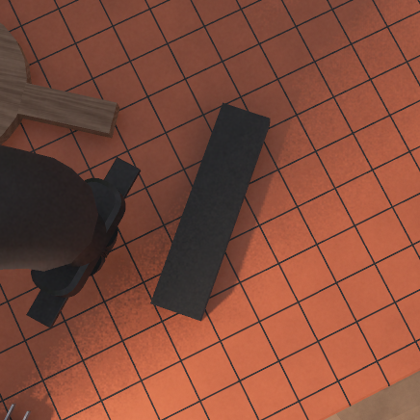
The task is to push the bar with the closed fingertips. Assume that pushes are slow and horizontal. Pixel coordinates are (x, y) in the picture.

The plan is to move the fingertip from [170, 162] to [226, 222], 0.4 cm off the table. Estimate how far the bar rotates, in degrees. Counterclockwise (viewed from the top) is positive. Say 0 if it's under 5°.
-9
